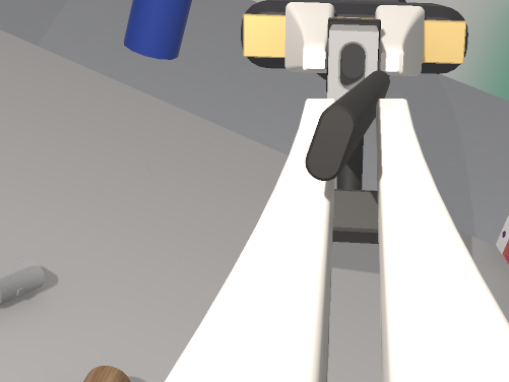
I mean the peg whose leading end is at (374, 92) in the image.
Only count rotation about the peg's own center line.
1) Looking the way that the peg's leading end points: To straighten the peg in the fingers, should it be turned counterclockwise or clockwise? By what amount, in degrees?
20° counterclockwise
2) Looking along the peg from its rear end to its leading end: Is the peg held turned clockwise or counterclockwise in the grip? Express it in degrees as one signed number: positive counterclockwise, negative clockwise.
-20
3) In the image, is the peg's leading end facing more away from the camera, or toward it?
away
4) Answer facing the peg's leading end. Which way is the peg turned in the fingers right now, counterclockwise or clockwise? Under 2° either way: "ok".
counterclockwise
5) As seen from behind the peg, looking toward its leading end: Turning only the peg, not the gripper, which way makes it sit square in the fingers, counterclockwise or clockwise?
counterclockwise
